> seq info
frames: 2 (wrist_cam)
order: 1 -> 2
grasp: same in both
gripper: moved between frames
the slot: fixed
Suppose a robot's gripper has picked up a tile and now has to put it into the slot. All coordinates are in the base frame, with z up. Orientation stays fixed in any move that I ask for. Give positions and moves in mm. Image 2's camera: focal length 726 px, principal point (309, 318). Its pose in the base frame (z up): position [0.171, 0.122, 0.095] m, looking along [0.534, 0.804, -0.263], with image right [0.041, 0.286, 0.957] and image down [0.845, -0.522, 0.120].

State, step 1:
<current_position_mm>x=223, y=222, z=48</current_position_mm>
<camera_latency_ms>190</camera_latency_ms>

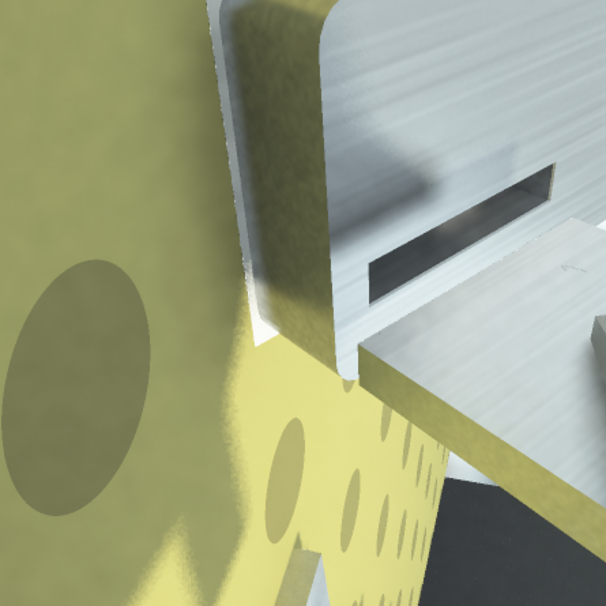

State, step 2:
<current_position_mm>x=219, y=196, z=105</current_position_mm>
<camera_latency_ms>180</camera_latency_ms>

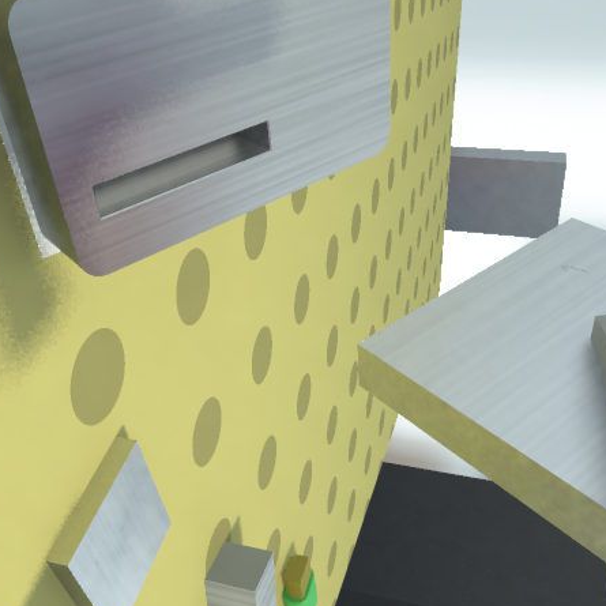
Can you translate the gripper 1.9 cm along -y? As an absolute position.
x=219, y=177, z=105

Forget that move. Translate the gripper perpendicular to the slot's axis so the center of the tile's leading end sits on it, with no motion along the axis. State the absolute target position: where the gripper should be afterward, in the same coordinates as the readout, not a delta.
x=226, y=199, z=107

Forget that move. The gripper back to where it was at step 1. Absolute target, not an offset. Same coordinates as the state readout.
x=223, y=222, z=48
